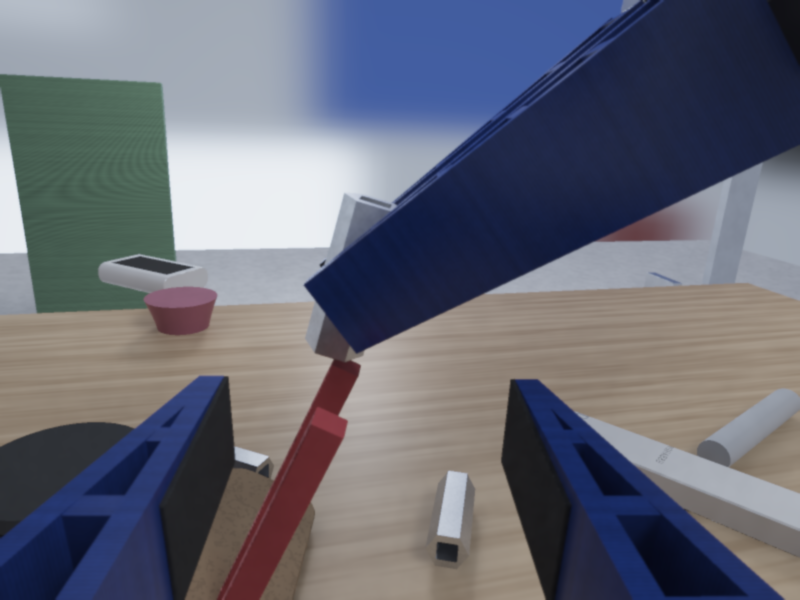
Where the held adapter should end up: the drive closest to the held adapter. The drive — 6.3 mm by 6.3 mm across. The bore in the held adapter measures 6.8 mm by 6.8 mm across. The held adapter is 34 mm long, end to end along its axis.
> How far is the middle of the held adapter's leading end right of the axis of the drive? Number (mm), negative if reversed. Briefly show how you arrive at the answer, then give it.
Leading end at (333, 348), drive at (347, 364)
Gap along the axis ≈ 1.1 mm
Pushed straight on, it lands at (331, 352)
Its miss has a component of 19.2 px left
Scale that way ≈ 4.48 px/mm
Offset = 19.2 / 4.48 = 4.3 mm
Final answer: -4.3

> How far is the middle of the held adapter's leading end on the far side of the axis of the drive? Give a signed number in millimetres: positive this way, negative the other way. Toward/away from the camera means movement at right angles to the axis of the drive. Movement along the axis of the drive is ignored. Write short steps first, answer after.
Leading end at (333, 348), drive at (347, 364)
Gap along the axis ≈ 1.1 mm
Pushed straight on, it lands at (331, 352)
Its miss has a component of 4.3 px away from the camera
Scale that way ≈ 1.9 px/mm
Offset = 4.3 / 1.9 = 2.3 mm
Final answer: 2.3

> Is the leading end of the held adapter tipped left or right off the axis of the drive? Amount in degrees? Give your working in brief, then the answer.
Leading end at (333, 348)
30 mm back along its center line: (370, 221)
If it were straight, that would be at (391, 229)
The difference has a component of 23.0 px left
At about 4.79 px/mm, that's 23.0 / 4.79 = 4.8 mm
Its tail end leans asin(4.8 / 30) = 9° that way, so its leading end points right
Final answer: 9° right

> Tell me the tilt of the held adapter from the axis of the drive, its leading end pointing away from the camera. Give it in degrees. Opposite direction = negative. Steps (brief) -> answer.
Leading end at (333, 348)
30 mm back along its center line: (370, 221)
If it were straight, that would be at (391, 229)
The difference has a component of 0.2 px away from the camera
At about 0.94 px/mm, that's 0.2 / 0.94 = 0.2 mm
Its tail end leans asin(0.2 / 30) = 0° that way
Final answer: 0

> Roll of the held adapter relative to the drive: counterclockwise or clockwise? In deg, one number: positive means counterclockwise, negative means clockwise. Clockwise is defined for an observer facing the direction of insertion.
-1

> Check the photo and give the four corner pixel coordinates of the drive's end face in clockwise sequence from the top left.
(336, 353), (361, 364), (358, 377), (331, 364)

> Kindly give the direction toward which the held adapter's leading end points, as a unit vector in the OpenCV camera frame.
[-0.29, 0.91, 0.29]

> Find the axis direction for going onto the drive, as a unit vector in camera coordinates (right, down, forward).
[-0.44, 0.85, 0.29]
